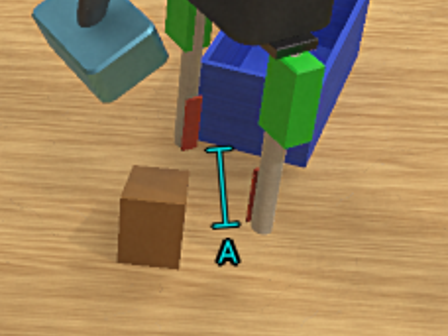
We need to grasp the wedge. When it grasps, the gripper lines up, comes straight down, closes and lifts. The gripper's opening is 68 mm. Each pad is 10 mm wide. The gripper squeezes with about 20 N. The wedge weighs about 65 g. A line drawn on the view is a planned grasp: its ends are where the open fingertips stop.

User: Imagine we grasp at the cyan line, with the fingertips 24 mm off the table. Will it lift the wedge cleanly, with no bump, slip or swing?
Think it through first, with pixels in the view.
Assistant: Open fingertips: (225, 225) and (219, 149)
Way in: clear.
Between the pads: nothing. They close 14 mm to the side of it.
Answer: No
